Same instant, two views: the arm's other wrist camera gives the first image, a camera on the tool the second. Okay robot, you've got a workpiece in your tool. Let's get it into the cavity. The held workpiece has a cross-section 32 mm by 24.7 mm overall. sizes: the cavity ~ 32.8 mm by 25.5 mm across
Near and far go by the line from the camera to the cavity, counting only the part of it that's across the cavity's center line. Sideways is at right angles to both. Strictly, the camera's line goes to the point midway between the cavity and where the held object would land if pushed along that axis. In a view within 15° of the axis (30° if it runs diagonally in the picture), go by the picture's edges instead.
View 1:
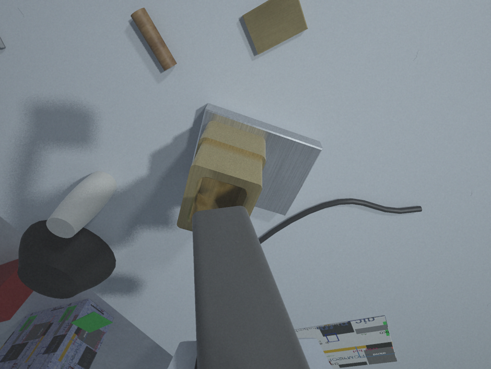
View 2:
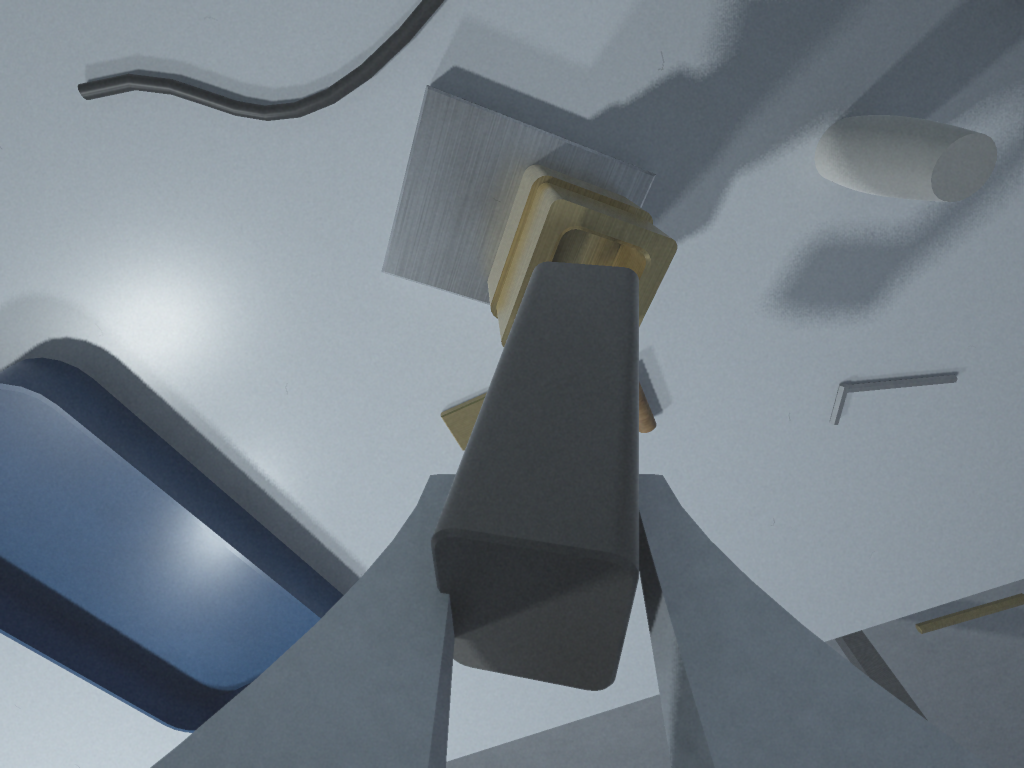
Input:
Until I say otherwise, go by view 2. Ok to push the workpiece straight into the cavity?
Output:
Not yet. Swing the workpiece's tail end 17° to the right, pivoting on its tip. Roll it 19° clockwise, as seen from its tail end. Shift the workpiece 5 mm to the right and 3 mm further from the camera. Then push it straight in.
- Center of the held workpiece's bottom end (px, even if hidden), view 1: [221, 236]
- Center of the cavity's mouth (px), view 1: [216, 207]
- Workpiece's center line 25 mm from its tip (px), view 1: [229, 276]
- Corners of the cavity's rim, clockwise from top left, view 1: [200, 176], [249, 191], [230, 234], [187, 222]
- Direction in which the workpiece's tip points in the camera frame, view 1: [-0.20, -0.43, 0.88]
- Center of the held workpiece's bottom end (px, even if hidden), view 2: [581, 324]
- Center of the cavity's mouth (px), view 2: [586, 296]
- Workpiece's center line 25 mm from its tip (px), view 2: [570, 383]
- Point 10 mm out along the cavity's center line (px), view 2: [593, 309]
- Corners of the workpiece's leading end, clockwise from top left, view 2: [535, 262], [638, 269], [621, 379], [533, 370]
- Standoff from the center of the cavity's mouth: 21 mm
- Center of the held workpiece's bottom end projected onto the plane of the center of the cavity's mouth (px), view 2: [567, 295]
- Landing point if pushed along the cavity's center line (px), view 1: [226, 208]
